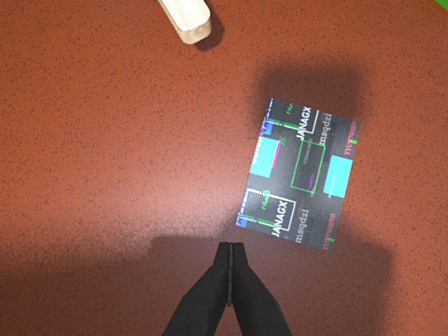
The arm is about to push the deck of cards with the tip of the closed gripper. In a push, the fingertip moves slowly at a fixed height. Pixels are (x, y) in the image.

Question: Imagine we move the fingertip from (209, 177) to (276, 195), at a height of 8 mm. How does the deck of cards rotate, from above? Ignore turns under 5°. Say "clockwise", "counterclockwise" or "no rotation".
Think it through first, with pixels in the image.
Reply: In the image, it goes mostly right.
The center of mass is at (296, 174).
The push's line passes below the center of mass.
Pushing right, below the center of mass, turns it counterclockwise.
Answer: counterclockwise
